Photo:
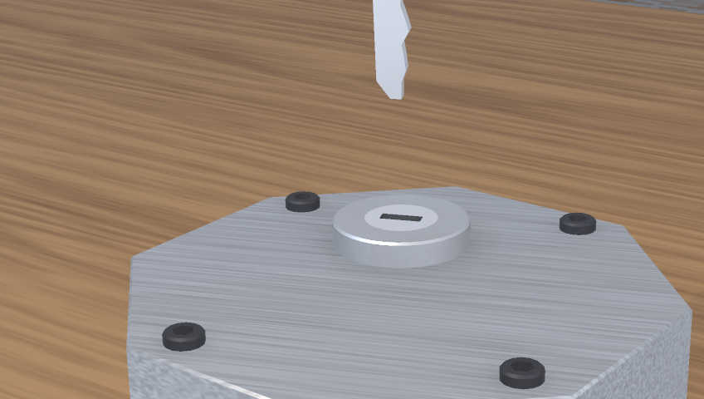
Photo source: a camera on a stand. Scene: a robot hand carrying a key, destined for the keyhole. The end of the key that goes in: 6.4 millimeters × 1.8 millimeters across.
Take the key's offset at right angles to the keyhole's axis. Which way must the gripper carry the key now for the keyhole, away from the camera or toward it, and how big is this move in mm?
Toward the camera, 2.4 mm.
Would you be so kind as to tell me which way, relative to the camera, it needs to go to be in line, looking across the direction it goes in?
Toward the camera
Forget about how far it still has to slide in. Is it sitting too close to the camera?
No
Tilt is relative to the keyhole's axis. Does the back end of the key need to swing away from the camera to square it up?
Yes
